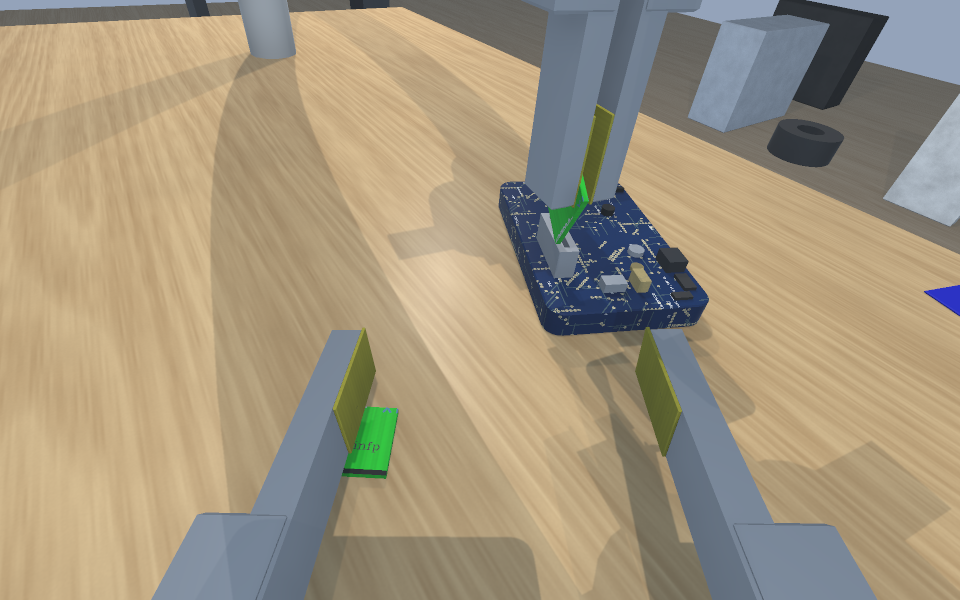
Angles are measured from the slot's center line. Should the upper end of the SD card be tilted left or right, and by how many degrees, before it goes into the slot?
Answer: Left, 11 degrees
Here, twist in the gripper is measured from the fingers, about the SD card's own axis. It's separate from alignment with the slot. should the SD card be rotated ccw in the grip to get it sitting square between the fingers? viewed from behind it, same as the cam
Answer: yes
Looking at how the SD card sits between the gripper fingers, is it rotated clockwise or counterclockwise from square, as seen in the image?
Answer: Clockwise
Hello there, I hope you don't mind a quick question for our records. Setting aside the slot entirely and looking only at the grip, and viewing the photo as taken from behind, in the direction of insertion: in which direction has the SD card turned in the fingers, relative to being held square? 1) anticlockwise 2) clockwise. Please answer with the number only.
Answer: 2
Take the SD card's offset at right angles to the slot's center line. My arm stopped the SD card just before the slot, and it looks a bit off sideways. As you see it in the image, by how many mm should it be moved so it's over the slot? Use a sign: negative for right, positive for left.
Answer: -4 mm
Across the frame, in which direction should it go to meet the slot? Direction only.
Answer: right
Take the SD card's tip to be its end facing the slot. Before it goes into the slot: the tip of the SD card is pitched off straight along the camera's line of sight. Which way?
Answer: Away from the lens
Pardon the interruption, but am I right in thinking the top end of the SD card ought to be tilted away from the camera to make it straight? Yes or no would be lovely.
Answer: Yes
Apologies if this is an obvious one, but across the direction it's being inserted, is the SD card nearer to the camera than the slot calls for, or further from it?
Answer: nearer
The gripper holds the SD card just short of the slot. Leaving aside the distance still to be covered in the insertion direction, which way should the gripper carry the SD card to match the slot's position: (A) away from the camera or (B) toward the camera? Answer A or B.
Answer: A
